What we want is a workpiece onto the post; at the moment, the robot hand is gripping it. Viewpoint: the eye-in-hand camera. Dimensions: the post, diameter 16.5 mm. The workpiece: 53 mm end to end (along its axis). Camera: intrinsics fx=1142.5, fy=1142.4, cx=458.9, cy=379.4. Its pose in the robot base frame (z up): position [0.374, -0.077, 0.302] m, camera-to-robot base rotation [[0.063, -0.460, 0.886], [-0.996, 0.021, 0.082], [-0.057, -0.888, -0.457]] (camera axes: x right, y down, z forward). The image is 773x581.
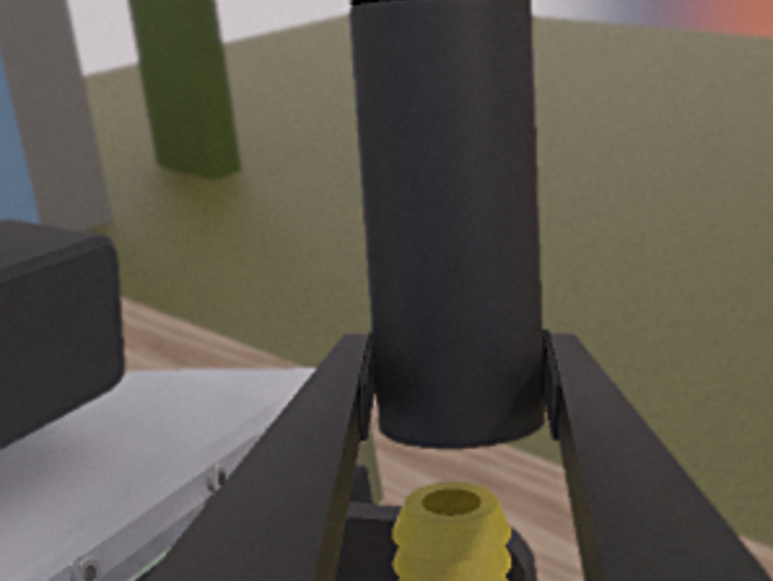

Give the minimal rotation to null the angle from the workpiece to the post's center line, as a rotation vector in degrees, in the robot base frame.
[3, -6, -1]

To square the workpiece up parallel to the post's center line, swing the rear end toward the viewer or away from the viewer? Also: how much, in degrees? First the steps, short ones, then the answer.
If it were straight, the workpiece would be seen about 67° from end-on
It's seen about 73° from end-on
Its rear end leans 73 - 67 = 6° away from the viewer, so its leading end points toward the viewer
Answer: toward, 6°

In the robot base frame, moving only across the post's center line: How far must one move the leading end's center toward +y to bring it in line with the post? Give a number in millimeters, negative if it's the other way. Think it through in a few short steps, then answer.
Move to the right ≈ -1.6 mm, along [0.07, -1.00, -0.05]
Move away from the viewer ≈ 0.8 mm, along [0.99, 0.08, -0.12]
y: -1.6 × -1.0 + 0.8 × 0.08 = 1.7 mm
Answer: 1.7

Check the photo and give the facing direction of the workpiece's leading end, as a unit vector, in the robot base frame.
[-0.22, -0.01, -0.97]

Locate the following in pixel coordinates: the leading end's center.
(462, 424)

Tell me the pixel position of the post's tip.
(451, 501)

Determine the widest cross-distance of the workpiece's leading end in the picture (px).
167 px

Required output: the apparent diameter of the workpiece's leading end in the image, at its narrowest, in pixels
48 px

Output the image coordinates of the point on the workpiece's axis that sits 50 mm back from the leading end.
(441, 31)

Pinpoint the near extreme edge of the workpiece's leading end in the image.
(462, 450)

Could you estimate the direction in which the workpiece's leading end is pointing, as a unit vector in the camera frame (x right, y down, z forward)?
[0.05, 0.97, 0.25]

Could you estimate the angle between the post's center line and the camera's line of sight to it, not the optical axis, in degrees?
64°

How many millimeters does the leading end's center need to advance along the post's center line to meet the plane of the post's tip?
11.8 mm

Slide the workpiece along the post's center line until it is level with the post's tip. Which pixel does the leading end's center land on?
(463, 504)

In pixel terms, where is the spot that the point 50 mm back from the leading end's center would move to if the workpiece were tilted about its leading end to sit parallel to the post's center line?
(457, 30)
